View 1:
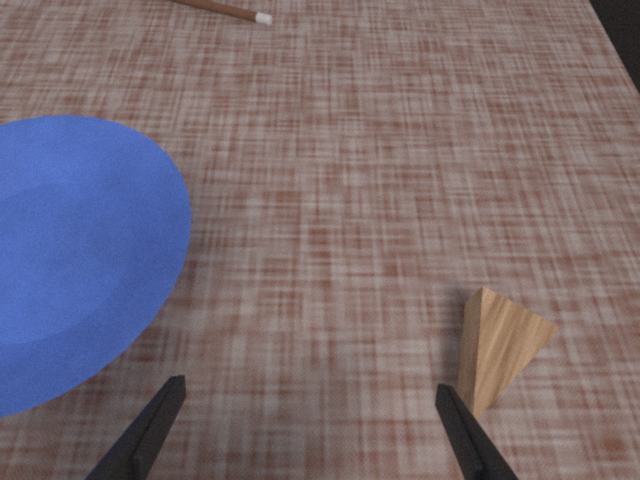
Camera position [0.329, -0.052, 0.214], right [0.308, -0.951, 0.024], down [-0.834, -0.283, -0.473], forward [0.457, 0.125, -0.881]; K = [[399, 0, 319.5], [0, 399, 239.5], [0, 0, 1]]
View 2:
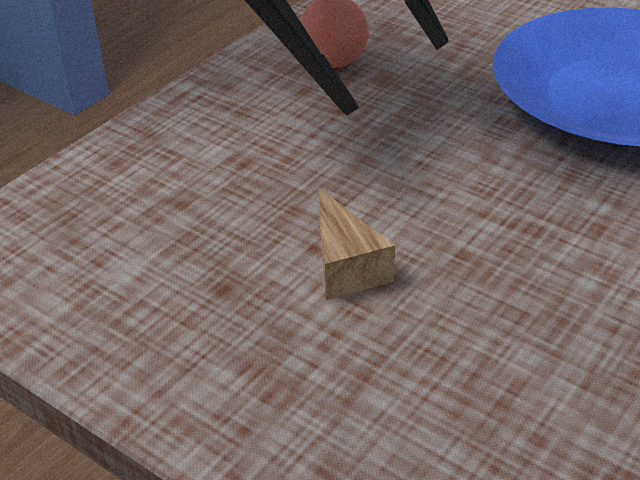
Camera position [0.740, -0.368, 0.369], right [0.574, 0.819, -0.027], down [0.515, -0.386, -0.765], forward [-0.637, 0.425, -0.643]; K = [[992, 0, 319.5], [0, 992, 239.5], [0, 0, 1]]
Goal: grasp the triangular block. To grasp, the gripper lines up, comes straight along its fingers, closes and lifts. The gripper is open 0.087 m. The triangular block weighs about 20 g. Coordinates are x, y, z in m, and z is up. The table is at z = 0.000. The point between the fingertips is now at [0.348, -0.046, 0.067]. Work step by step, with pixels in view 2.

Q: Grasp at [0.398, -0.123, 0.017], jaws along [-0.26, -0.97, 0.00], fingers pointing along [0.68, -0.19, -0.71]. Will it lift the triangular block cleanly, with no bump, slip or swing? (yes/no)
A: Open fingertips: [269, 256] and [416, 218]
Their height above the table: 0.017 m
Way in: clear.
The fingers overlap it by 0.017 m from their tips.
Width at the pads: 0.024 m
Once gripped, the pads press on it about 20° from head-on.
Weight: about 20 g
Center of mass: [345, 249]
The pads can hold that.
Answer: yes
